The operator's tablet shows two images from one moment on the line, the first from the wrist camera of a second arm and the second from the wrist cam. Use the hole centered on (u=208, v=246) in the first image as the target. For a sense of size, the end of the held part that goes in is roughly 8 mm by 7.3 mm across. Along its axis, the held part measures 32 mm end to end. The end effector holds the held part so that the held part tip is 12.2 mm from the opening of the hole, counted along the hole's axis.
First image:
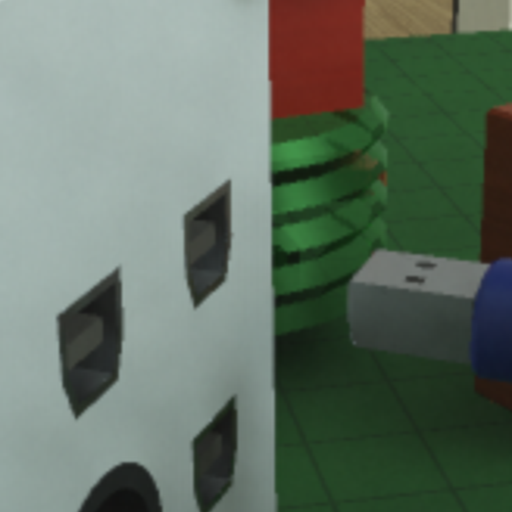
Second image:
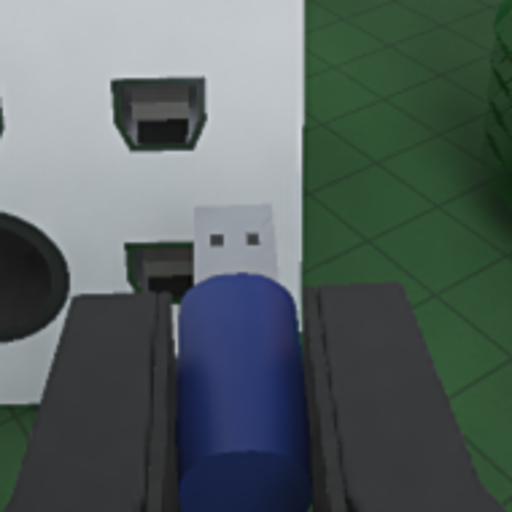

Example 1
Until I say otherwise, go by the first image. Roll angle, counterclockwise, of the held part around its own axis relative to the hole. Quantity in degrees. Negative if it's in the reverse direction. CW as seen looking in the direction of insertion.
1

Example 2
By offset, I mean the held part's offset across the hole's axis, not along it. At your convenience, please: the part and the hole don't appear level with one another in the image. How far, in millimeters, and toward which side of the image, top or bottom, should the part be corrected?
Toward the top, 3 mm

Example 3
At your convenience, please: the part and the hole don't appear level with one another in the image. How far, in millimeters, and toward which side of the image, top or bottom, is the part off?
Toward the bottom, 3 mm

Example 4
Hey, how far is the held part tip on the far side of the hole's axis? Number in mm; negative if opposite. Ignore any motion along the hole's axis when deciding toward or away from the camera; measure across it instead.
10
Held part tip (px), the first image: (361, 299)
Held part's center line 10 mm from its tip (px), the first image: (464, 314)
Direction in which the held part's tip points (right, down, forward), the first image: [-0.92, -0.14, 0.37]
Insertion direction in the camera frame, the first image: [-0.92, -0.14, 0.37]
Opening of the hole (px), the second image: (160, 115)
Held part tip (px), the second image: (234, 231)
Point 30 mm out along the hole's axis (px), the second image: (147, 304)
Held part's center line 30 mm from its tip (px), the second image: (244, 476)
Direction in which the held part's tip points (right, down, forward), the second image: [-0.01, -0.45, 0.89]
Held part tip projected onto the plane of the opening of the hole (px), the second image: (231, 163)
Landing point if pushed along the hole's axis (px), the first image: (243, 282)

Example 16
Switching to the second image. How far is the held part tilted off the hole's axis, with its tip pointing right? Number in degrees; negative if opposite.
0
